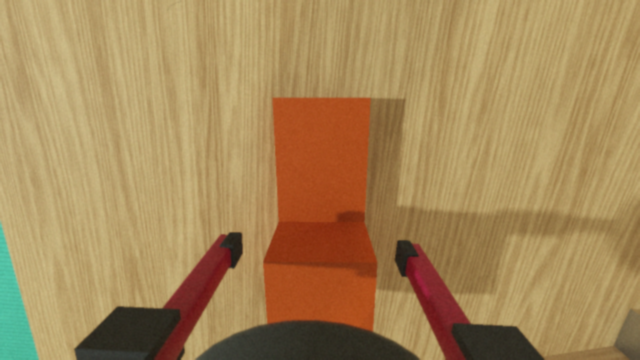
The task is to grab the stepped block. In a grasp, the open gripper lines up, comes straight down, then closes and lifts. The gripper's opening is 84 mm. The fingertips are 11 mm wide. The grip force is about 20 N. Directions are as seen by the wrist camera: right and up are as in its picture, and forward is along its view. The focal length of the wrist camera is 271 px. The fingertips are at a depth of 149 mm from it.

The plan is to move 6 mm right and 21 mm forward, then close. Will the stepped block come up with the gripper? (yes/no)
yes

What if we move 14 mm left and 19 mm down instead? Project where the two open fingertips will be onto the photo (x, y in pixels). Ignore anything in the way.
(216, 277) and (369, 285)

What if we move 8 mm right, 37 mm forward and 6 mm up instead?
(269, 222) and (392, 228)

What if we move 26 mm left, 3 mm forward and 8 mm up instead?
(198, 228) and (347, 235)

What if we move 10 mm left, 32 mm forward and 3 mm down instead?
(242, 236) and (367, 242)

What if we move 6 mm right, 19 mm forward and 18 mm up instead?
(261, 207) and (396, 213)

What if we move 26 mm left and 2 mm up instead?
(195, 239) and (348, 246)
